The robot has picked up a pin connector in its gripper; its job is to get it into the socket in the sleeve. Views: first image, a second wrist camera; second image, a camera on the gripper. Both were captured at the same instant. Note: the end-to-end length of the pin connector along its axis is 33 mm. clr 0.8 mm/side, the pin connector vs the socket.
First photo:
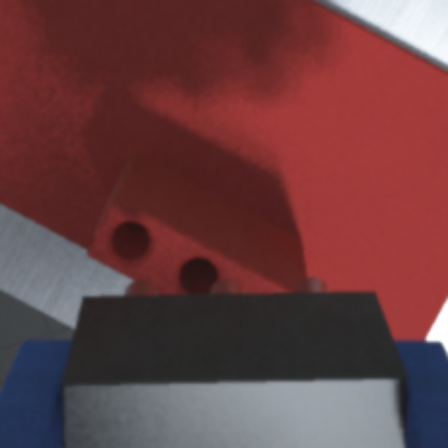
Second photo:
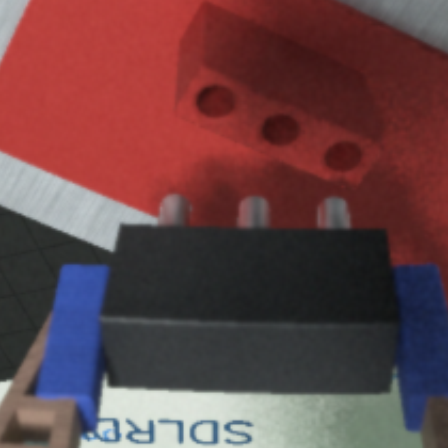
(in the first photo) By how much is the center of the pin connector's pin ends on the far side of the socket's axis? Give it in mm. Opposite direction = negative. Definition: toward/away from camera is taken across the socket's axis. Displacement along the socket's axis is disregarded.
-4.6
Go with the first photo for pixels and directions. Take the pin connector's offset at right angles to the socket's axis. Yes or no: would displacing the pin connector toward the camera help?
No
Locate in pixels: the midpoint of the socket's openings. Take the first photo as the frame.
[198, 279]
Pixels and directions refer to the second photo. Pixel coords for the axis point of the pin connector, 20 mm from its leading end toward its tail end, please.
[251, 294]
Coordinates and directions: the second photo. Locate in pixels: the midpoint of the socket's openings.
[281, 132]
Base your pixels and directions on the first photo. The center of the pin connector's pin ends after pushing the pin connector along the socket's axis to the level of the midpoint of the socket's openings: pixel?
[229, 252]
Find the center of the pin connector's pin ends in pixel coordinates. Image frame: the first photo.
[226, 294]
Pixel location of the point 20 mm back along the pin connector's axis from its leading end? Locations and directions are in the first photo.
[231, 372]
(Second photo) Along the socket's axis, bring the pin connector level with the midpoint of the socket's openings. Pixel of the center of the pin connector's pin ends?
[251, 154]
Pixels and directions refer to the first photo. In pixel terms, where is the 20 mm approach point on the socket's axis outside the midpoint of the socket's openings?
[190, 342]
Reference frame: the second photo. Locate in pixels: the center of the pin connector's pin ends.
[254, 208]
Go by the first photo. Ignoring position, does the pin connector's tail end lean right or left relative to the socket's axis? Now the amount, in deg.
3° right
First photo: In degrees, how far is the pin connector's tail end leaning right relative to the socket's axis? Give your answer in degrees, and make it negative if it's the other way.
3
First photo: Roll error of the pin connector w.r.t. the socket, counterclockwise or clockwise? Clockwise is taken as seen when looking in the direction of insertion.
counterclockwise
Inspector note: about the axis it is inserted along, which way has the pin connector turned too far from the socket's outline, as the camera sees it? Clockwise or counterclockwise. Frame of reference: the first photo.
counterclockwise
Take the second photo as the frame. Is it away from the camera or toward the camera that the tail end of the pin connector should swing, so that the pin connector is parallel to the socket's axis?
away
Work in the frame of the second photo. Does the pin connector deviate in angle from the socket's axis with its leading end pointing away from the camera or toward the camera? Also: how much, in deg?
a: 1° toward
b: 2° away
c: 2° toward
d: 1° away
b
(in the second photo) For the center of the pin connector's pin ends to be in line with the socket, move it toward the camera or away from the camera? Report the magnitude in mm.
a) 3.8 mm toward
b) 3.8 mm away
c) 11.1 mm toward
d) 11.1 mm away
a
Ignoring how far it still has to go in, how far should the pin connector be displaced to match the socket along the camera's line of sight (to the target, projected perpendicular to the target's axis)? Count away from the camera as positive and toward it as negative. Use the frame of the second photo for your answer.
-3.8 mm
